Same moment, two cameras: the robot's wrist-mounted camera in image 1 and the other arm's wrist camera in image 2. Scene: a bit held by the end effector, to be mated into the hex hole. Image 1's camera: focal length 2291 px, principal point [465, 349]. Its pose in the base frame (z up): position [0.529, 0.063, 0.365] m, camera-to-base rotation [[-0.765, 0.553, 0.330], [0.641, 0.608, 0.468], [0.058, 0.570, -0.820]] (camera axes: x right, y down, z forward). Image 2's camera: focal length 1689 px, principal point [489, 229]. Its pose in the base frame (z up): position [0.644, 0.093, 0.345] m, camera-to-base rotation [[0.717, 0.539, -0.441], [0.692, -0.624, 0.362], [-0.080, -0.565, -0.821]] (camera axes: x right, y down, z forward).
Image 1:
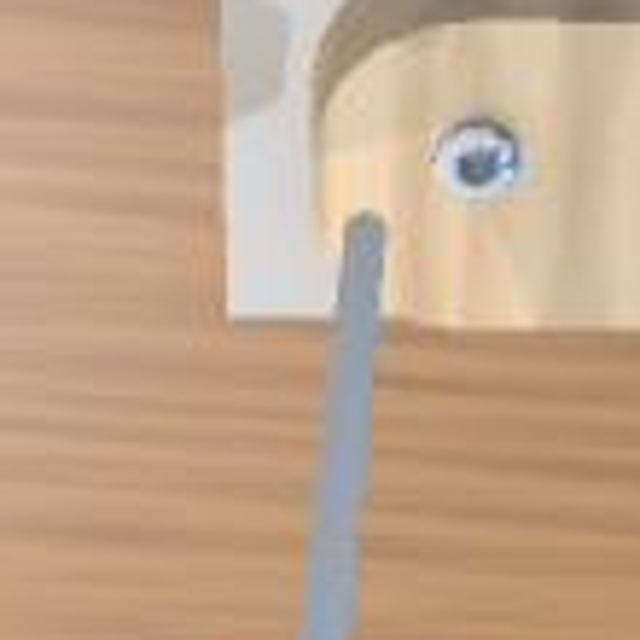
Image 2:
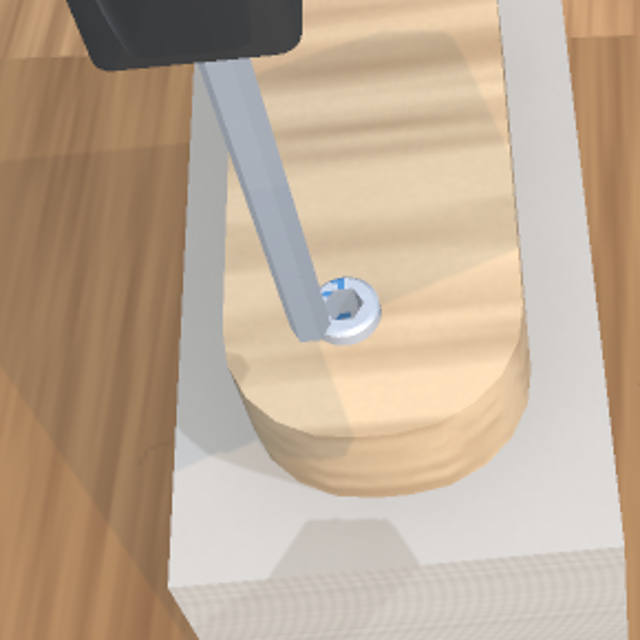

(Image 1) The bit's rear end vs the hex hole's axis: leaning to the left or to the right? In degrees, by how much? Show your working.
Tip at [366, 228]
30 mm back along its center line: [336, 516]
If it were straight, that would be at [377, 509]
The difference has a component of 41.8 px to the left
At about 17.79 px/mm, that's 41.8 / 17.79 = 2.3 mm
Its rear end leans asin(2.3 / 30) = 4° that way, so its tip points to the right
Final answer: Left, 4°

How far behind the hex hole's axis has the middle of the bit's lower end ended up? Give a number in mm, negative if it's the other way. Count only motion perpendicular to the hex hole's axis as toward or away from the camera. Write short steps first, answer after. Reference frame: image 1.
Image 1: tip at [366, 228], hex hole at [478, 167]
Image 2: tip at [310, 326], hex hole at [343, 304]
Let g be the gap along the axis, d the offset away from image 1's camera, and s the offset to the right in image 1
s ≈ -8.0 mm
In image 1 it looks 3.1 mm out along the axis: 0.51 g + 0.86 d + 0.04 s = 3.1
In image 2 it looks -1.0 mm out along the axis: 0.55 g - 0.1 d + 0.83 s = -1.0
Solving: g = 9.9 mm, d = -1.9 mm
Final answer: -1.9
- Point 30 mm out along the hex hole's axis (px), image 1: [509, 418]
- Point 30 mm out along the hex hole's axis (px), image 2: [278, 77]
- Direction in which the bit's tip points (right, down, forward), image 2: [0.06, 0.50, 0.86]
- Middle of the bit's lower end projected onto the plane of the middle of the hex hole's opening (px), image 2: [331, 390]
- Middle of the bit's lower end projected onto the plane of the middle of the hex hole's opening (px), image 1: [362, 153]
